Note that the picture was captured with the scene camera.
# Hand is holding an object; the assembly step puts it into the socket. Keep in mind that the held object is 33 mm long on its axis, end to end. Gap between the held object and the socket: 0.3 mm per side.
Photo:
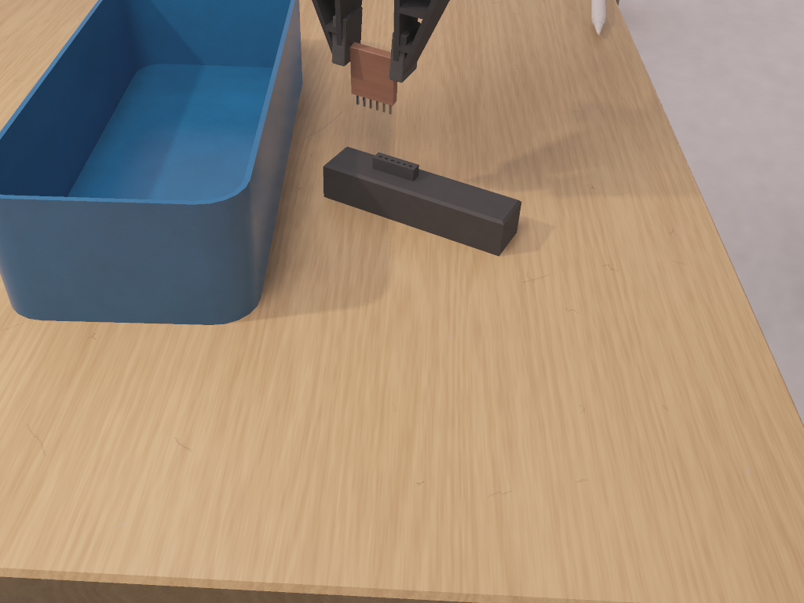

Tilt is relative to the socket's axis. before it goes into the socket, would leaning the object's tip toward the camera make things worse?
no
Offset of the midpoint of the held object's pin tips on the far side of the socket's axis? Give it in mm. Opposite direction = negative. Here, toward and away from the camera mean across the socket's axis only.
-2
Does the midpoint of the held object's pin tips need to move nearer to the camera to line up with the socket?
No
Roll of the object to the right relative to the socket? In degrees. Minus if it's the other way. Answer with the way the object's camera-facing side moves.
+4
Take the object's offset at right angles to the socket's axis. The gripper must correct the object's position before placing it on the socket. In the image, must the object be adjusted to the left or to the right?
To the right
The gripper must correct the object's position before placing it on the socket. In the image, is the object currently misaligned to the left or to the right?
To the left
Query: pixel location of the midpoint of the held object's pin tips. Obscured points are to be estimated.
(374, 108)
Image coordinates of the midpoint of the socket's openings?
(395, 161)
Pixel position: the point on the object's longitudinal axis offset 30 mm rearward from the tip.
(373, 55)
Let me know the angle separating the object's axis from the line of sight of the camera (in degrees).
53°
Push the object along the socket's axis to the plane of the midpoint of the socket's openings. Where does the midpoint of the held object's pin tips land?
(373, 162)
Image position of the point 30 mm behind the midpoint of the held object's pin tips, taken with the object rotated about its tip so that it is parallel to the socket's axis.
(375, 49)
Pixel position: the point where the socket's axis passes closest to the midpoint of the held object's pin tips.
(398, 107)
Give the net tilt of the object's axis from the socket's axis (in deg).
10°
